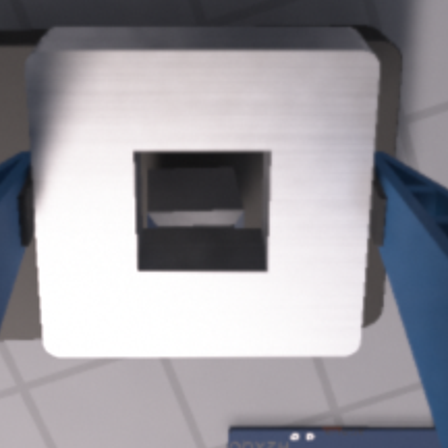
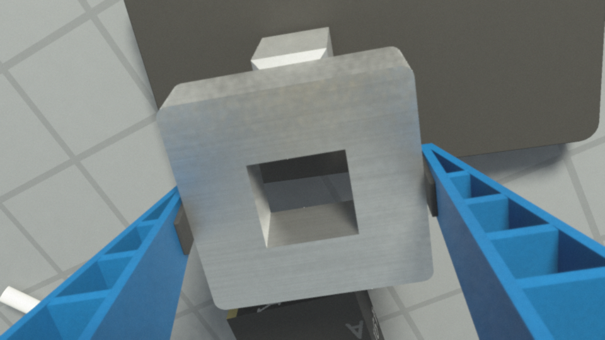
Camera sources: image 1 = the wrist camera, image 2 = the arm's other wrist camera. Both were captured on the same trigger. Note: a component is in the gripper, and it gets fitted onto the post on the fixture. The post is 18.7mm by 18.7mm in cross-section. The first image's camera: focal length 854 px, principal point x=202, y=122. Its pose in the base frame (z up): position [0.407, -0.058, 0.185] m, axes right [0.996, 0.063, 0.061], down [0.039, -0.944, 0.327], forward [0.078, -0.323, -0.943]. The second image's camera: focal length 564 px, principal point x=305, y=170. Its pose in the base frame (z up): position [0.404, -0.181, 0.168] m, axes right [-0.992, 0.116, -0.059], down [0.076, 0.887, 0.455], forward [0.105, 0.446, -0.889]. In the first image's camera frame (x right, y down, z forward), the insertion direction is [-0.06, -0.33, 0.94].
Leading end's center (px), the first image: x=202, y=173
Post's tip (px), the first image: x=196, y=259
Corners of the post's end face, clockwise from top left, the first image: x=157, y=226, x=234, y=224, x=233, y=291, x=159, y=294
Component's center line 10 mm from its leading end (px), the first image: x=202, y=196
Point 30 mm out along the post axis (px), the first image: x=206, y=349
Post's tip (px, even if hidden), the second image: x=294, y=93
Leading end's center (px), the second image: x=304, y=169
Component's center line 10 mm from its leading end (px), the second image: x=304, y=187
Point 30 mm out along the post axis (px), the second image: x=283, y=144
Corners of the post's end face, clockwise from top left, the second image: x=259, y=69, x=319, y=59, x=329, y=116, x=271, y=125
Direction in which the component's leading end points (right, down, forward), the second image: [0.00, -0.44, 0.90]
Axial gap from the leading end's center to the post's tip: 3.1 mm
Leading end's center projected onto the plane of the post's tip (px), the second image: x=305, y=163
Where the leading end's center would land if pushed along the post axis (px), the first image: x=201, y=167
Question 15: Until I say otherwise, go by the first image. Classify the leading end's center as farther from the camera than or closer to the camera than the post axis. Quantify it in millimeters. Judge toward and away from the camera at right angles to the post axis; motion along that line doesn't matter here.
19.0 mm closer
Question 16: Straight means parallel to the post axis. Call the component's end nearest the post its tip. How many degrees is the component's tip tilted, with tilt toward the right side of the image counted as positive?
3.5°
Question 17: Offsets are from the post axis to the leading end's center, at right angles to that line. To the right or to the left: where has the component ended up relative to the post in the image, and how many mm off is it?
To the right, 3.2 mm
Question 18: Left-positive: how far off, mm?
-3.2 mm
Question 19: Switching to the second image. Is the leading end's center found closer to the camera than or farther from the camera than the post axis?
Farther
